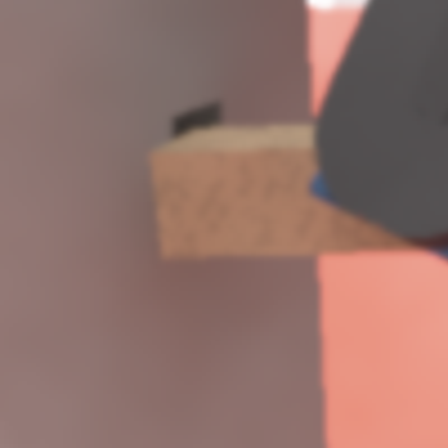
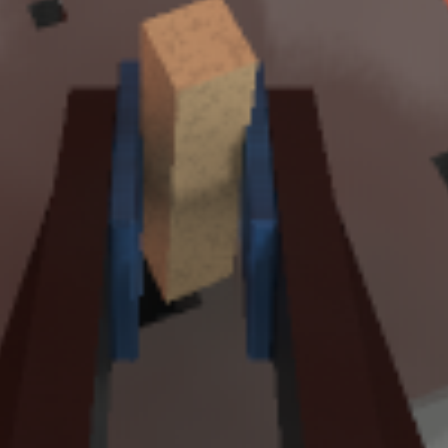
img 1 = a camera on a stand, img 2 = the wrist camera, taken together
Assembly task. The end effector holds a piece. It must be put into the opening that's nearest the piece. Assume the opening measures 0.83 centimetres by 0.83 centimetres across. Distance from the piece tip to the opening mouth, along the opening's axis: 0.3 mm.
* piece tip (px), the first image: [179, 192]
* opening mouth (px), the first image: [198, 164]
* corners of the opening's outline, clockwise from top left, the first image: [171, 117], [220, 99], [225, 209], [177, 229]
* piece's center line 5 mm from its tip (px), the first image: [243, 191]
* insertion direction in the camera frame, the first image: [-0.78, -0.05, 0.62]
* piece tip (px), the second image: [184, 257]
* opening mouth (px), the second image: [153, 283]
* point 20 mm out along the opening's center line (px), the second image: [152, 186]
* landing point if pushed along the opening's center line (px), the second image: [184, 258]
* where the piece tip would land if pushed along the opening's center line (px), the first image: [175, 192]

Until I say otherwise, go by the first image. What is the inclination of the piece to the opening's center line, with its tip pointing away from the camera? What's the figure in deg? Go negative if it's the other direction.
1

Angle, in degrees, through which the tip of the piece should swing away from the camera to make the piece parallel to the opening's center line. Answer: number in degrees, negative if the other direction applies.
-1

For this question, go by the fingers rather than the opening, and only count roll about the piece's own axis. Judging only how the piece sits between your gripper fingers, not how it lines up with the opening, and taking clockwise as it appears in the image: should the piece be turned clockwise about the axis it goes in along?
Yes

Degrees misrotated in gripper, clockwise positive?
-25°

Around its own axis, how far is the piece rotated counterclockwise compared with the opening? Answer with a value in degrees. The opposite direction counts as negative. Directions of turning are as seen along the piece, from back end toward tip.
4

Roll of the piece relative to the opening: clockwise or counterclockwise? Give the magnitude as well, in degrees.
counterclockwise, 4°

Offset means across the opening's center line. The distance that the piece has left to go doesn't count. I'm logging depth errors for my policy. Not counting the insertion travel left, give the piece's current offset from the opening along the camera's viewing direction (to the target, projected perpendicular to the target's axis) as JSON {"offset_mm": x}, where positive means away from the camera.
{"offset_mm": -4}

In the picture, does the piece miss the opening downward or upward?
It misses downward in the picture.

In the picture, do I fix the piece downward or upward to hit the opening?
Fix it upward in the picture.

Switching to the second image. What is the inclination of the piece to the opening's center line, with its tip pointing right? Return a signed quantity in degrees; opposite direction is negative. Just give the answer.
-1
